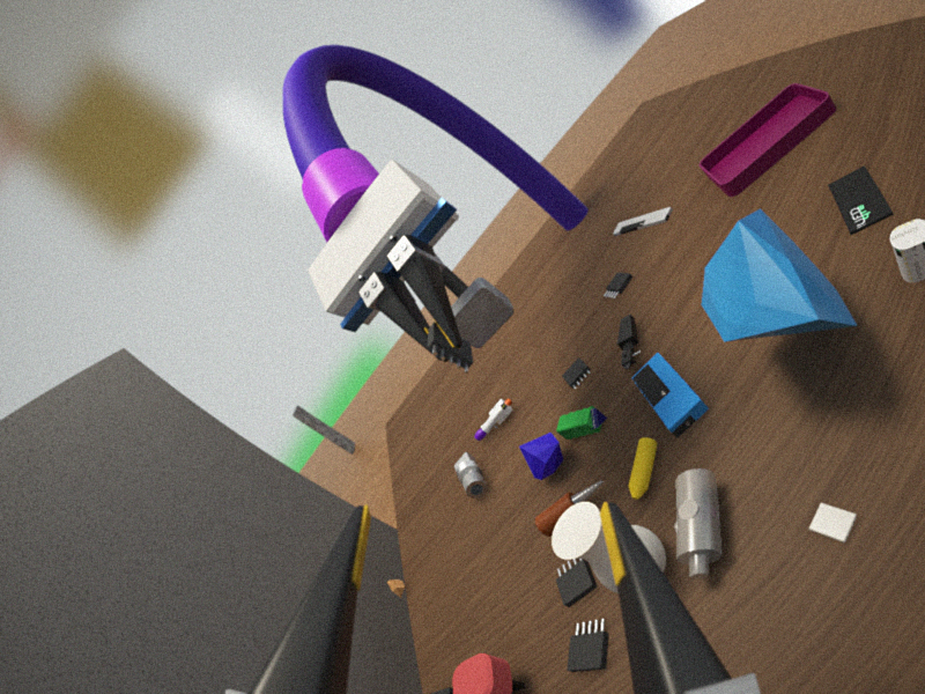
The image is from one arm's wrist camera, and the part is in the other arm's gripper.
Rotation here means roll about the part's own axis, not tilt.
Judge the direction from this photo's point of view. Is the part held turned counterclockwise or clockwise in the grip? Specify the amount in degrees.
counterclockwise, 6°
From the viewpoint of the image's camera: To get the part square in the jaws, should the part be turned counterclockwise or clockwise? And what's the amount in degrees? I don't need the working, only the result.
clockwise, 6°
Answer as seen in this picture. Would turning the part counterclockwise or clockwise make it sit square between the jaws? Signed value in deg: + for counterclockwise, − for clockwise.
-6
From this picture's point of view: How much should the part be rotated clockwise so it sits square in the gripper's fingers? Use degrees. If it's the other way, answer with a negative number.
6
